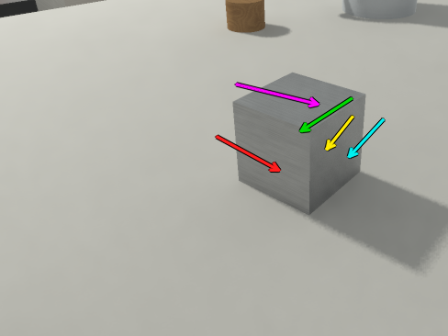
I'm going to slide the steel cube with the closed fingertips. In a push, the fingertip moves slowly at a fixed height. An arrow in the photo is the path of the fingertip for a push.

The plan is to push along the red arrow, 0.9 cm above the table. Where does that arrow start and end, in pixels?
From [217, 136] to [278, 170]

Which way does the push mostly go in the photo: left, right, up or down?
right

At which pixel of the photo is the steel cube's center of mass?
[300, 138]

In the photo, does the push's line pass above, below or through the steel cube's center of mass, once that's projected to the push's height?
Below it

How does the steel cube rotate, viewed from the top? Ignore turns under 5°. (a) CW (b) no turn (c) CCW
c
